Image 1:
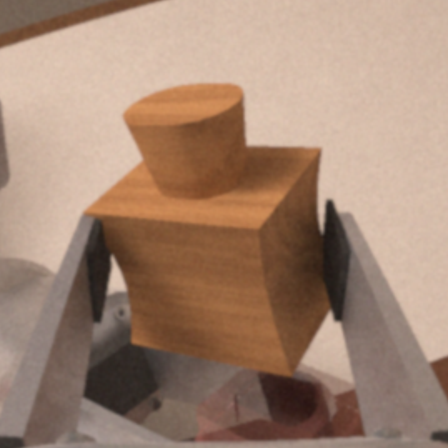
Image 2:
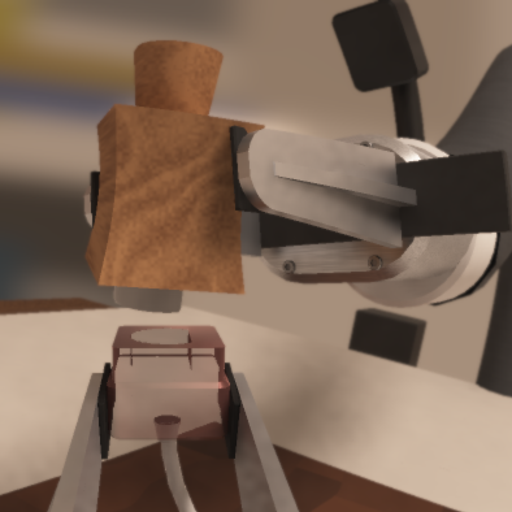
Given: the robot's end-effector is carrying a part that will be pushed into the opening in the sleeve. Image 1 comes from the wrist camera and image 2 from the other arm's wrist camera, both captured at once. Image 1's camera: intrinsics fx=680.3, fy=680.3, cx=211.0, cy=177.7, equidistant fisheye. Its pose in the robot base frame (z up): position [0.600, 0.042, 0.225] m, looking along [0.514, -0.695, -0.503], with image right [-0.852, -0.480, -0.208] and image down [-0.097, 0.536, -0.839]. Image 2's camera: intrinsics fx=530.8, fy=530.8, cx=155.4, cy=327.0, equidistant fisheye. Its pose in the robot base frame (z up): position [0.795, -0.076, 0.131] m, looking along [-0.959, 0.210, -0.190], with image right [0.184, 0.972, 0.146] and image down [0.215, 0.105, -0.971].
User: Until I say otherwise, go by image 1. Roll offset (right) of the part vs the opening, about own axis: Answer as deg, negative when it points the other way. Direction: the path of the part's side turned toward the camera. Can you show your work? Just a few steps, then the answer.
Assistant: Across its leading end, its midline runs from [213, 333] to [278, 345]
Matched to the opening, that would run from [217, 329] to [274, 350]
So it's rolled about 11° right
Answer: 11
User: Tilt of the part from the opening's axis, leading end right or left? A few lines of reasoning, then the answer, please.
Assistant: Leading end at [245, 339]
50 mm back along its center line: [194, 150]
If it were straight, that would be at [221, 142]
The difference has a component of 27.5 px left
At about 4.99 px/mm, that's 27.5 / 4.99 = 5.5 mm
Its back end leans asin(5.5 / 50) = 6° that way, so its leading end points right
Answer: right
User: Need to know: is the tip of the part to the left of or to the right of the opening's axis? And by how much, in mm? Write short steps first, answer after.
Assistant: Leading end at [245, 339], opening at [276, 399]
Gap along the axis ≈ 10.4 mm
Pushed straight in, it lands at [249, 372]
Its miss has a component of 24.7 px left
Scale that way ≈ 4.2 px/mm
Offset = 24.7 / 4.2 = 5.9 mm
Answer: left, 5.9 mm
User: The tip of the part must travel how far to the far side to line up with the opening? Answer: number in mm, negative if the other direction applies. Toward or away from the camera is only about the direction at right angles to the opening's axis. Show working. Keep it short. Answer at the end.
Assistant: Image 1: leading end at [245, 339], opening at [276, 399]
Image 2: leading end at [151, 303], opening at [167, 335]
Let g be the gap along the axis, d the offset away from image 1's camera, and s the offset to the right in image 1
s ≈ -5.9 mm
In image 1 it looks 14.9 mm out along the axis: 0.73 g + 0.68 d + 0.02 s = 14.9
In image 2 it looks 7.7 mm out along the axis: 0.98 g - 0.14 d + 0.16 s = 7.7
Solving: g = 10.4 mm, d = 10.9 mm
Answer: -10.9
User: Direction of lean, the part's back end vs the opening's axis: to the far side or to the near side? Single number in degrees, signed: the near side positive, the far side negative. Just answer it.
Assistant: 2
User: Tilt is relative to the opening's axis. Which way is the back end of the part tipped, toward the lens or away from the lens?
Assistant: Toward the lens
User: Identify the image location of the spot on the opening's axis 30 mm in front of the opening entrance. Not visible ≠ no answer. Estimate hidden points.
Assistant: [267, 294]
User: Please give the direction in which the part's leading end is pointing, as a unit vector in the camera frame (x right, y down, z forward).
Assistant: [0.23, 0.87, 0.44]
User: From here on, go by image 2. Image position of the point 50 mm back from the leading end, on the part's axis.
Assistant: [173, 96]
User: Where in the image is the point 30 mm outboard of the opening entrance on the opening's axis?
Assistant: [167, 222]
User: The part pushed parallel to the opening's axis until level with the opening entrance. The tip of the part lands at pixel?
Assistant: [151, 345]
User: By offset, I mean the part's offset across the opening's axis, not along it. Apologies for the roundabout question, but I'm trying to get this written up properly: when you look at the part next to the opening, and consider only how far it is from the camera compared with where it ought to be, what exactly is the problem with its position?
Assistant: It's too close to the camera
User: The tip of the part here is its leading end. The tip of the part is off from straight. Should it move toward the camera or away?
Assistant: toward
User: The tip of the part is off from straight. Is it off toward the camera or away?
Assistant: away
